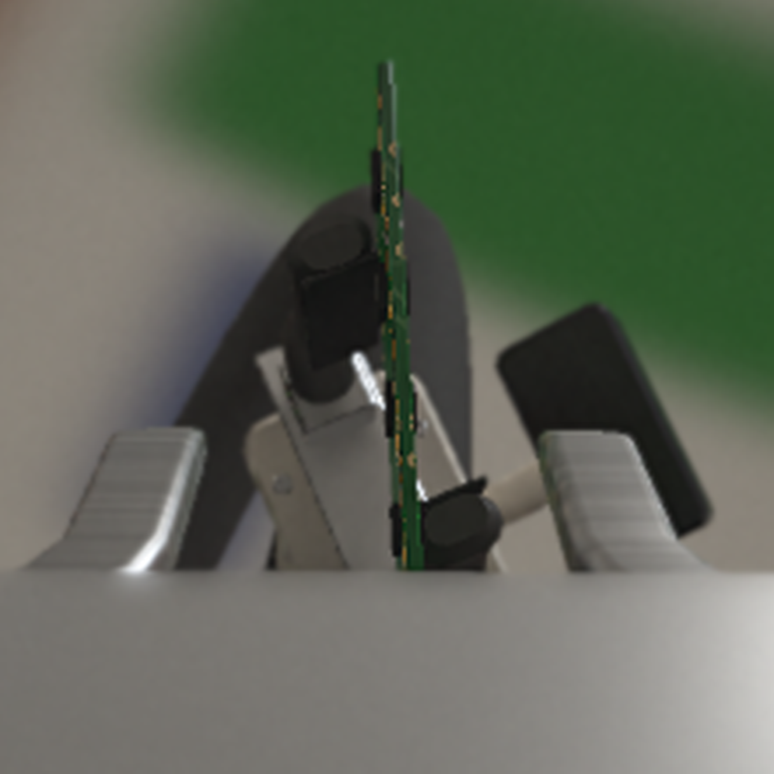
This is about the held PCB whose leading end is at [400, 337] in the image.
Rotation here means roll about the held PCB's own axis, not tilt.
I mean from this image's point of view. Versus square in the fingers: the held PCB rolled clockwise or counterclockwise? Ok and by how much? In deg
clockwise, 21 deg
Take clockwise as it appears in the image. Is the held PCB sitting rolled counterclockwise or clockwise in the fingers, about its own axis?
clockwise
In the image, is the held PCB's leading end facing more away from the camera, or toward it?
toward
